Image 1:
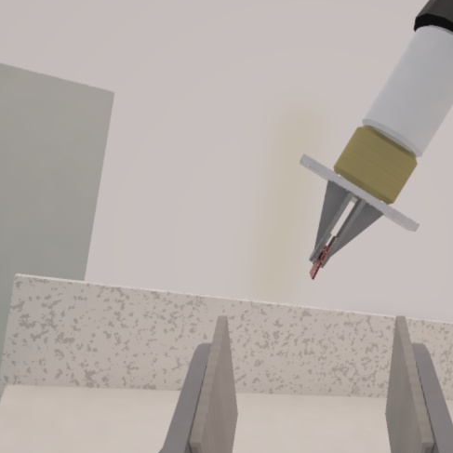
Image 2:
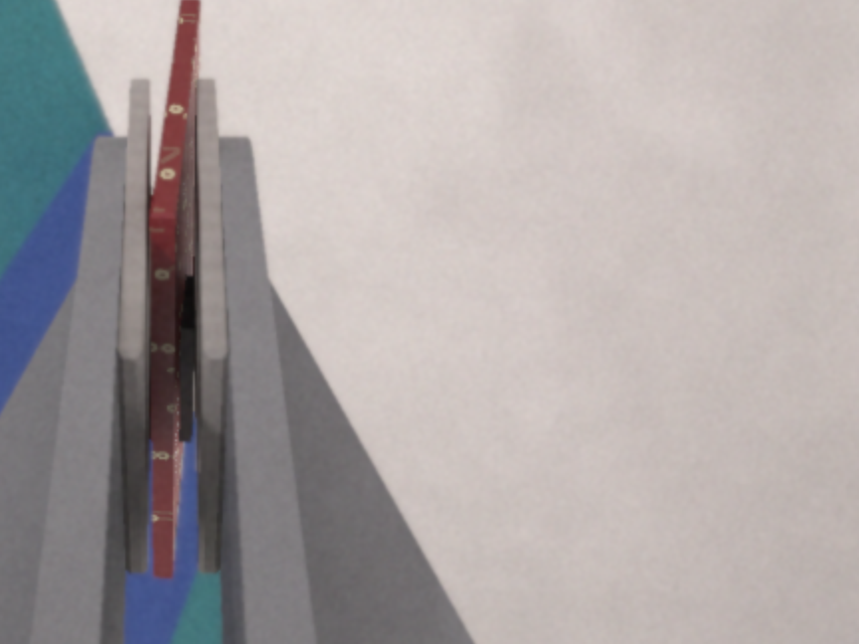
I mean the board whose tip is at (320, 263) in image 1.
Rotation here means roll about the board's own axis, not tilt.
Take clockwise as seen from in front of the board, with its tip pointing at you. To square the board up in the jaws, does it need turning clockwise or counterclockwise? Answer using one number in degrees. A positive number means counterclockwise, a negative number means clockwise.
-5
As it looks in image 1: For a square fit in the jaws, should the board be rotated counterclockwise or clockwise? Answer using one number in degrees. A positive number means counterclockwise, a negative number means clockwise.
-5
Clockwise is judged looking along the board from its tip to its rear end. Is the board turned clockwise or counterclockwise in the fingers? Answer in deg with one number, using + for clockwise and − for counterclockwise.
-5
